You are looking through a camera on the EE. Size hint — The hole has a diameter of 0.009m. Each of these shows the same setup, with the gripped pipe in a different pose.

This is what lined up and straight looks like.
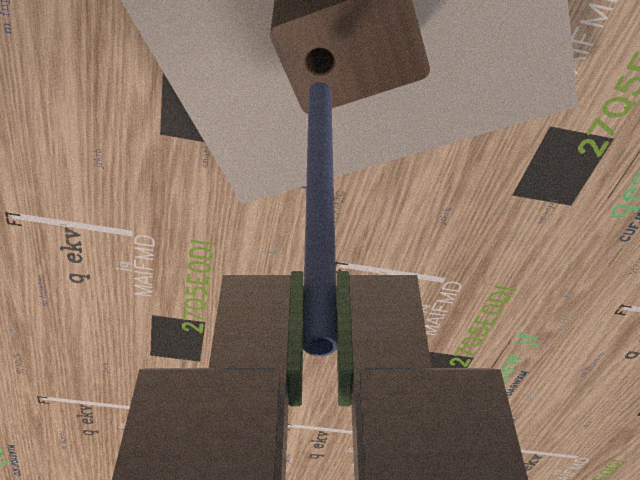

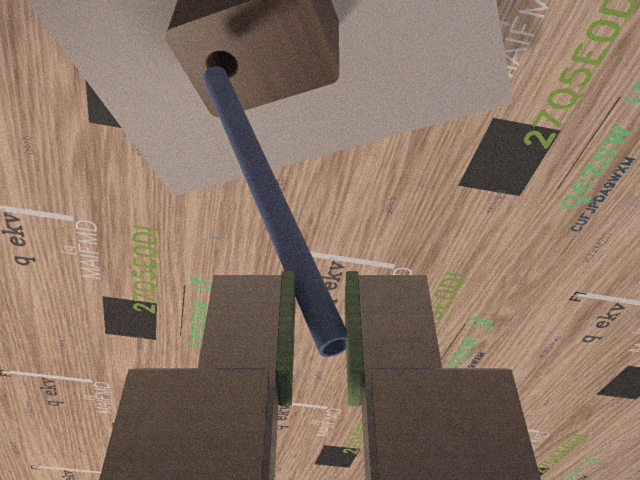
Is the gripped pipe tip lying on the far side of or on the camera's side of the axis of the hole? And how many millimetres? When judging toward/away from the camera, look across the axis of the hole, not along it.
camera's side, 4.5 mm
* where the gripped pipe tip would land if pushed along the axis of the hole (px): (220, 51)
